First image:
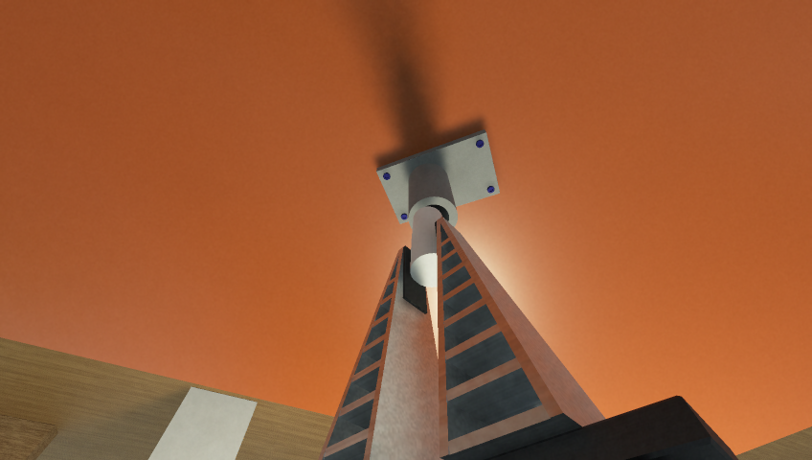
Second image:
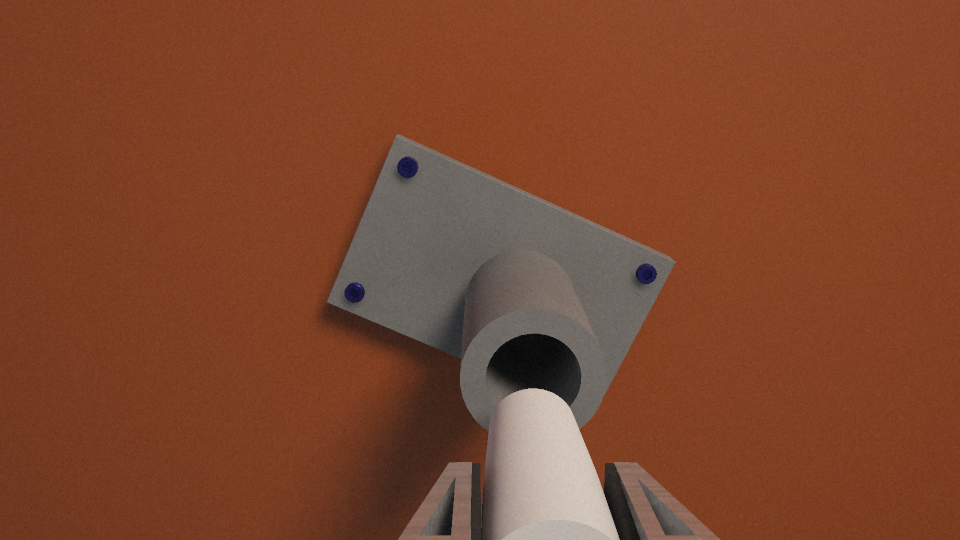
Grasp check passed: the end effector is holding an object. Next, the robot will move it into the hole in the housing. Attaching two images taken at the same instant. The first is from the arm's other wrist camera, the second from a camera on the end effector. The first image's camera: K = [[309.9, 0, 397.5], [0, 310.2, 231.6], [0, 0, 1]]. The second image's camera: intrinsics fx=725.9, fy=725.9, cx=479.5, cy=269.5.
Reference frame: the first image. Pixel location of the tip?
[427, 219]
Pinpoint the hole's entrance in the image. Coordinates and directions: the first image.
[433, 218]
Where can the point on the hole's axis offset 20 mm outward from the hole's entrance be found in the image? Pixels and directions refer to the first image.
[435, 239]
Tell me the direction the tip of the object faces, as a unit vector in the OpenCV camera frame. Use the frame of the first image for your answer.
[0.03, -0.56, 0.83]
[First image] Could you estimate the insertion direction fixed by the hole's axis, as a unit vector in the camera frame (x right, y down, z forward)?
[0.03, -0.56, 0.83]
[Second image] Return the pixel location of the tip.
[532, 428]
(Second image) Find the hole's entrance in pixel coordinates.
[533, 378]
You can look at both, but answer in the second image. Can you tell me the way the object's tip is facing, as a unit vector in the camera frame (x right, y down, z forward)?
[0.00, -0.26, 0.97]
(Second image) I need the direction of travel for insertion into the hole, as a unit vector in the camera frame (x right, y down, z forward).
[0.00, -0.25, 0.97]
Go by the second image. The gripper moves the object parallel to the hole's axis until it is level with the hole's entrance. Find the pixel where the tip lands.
[529, 407]
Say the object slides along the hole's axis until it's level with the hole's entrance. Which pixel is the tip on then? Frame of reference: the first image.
[426, 211]
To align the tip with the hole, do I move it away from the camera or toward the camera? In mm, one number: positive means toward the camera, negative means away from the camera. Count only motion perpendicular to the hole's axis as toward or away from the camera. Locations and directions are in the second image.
5.7
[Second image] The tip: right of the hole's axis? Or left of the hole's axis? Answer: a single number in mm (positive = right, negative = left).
-1.6
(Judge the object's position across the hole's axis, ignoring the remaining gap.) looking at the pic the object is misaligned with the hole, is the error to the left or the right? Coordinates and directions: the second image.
to the left
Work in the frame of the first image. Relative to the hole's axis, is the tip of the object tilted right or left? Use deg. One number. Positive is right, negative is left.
0
